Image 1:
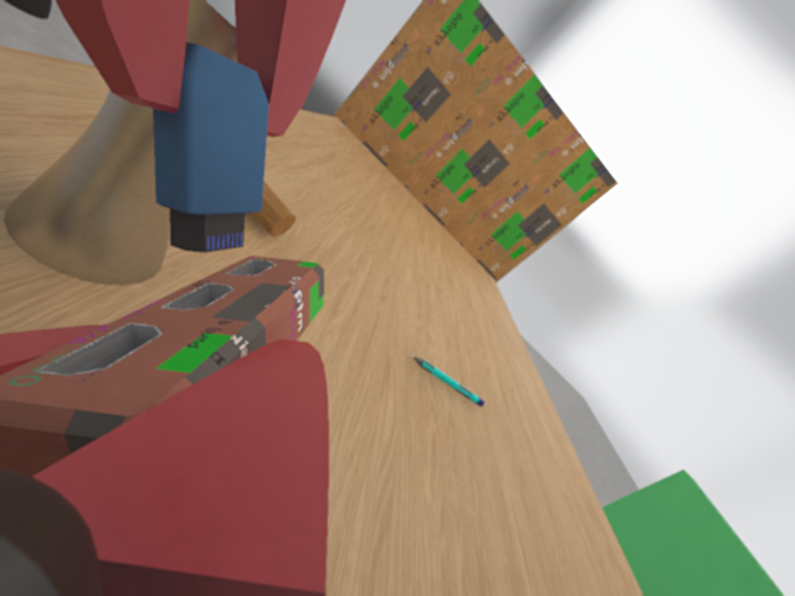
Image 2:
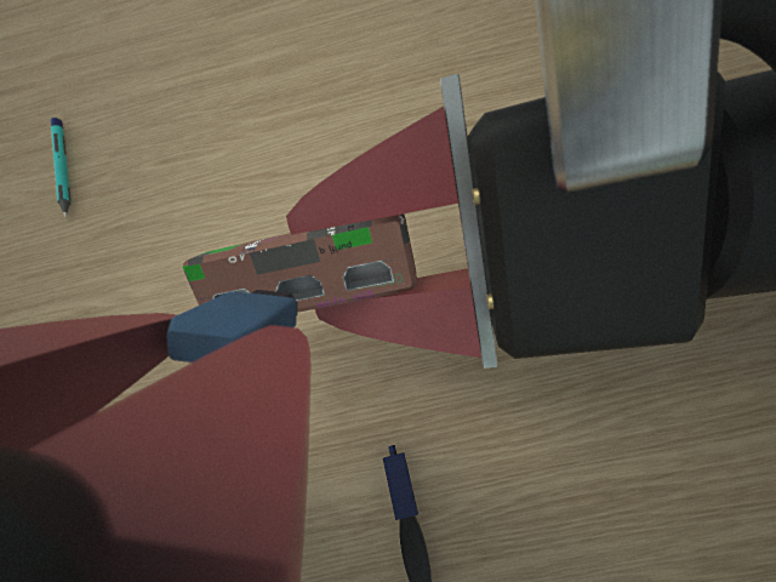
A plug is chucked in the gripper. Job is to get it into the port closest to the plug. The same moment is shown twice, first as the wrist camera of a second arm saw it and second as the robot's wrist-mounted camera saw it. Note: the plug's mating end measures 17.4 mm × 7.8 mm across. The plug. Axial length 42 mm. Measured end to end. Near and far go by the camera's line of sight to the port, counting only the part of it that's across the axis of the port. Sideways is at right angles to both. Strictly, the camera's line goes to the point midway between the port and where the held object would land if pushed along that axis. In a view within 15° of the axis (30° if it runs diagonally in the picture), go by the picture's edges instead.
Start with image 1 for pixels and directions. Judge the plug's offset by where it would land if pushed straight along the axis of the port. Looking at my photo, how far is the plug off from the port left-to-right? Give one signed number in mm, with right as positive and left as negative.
+3 mm
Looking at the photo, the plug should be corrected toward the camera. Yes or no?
Yes
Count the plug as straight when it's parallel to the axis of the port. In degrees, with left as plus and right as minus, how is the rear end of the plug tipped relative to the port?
-6°
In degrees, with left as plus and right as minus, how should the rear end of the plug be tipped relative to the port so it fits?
+6°
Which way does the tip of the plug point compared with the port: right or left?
Left
